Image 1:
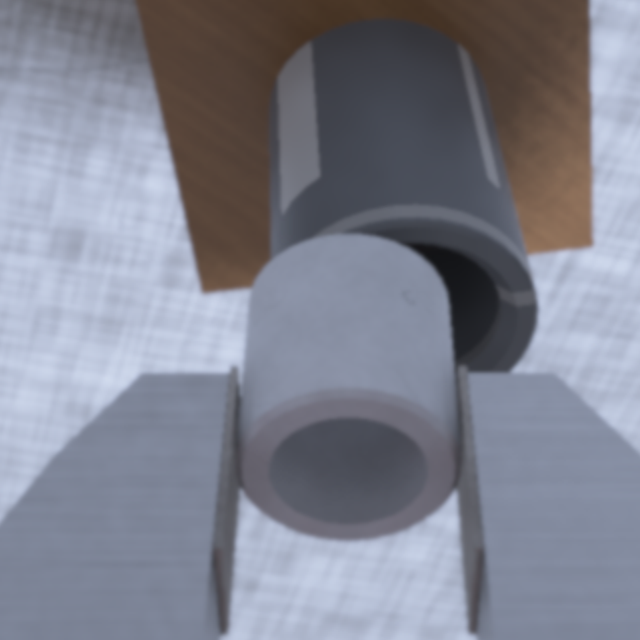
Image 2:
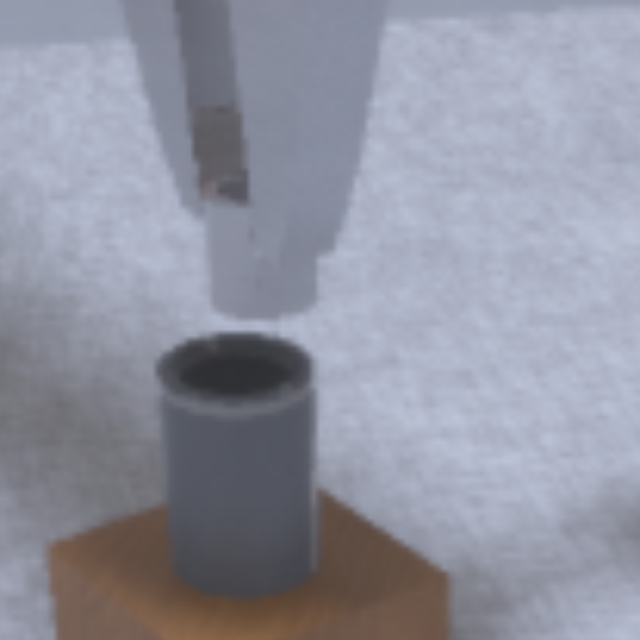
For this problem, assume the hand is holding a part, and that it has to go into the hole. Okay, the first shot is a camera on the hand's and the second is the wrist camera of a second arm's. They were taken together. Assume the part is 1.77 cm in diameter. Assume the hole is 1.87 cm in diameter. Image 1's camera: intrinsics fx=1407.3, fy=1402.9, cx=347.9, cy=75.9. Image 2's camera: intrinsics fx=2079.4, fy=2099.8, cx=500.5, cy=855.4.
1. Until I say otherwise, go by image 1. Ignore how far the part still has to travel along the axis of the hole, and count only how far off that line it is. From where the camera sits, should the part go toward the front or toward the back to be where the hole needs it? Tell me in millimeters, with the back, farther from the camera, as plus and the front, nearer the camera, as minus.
+9.4 mm

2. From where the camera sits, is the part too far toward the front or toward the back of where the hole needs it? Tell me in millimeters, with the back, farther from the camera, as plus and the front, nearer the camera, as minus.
-9.4 mm

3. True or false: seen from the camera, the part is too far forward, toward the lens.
True

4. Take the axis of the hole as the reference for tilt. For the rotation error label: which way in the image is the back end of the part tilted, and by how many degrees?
Left, 3.3°

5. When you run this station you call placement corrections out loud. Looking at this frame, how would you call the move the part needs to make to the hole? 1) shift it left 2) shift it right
2

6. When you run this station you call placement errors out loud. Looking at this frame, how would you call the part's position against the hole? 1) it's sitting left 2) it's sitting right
1
